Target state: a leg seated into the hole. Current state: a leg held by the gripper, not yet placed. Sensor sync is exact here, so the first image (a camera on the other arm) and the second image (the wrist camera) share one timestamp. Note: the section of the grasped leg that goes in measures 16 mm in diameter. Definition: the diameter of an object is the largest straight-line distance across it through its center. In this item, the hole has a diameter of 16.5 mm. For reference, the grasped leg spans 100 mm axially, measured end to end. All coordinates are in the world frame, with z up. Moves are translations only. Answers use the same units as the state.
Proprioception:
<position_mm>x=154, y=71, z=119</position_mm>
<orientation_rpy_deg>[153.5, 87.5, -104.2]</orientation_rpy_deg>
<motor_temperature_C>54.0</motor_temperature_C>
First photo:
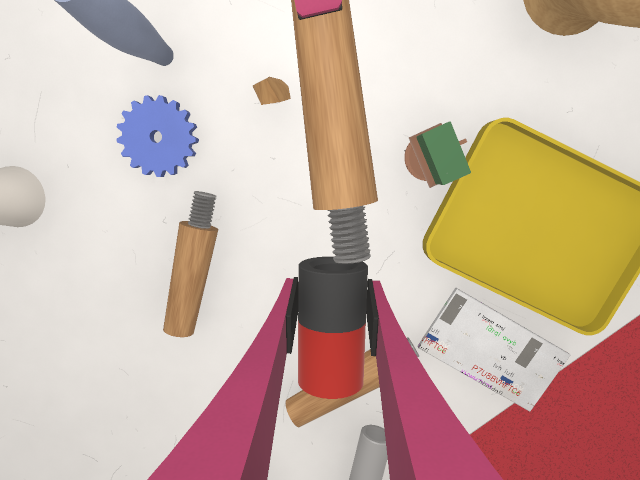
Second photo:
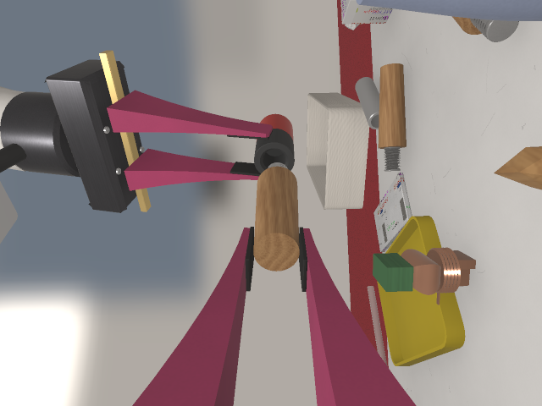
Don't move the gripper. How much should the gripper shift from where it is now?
x=0, y=0, z=0
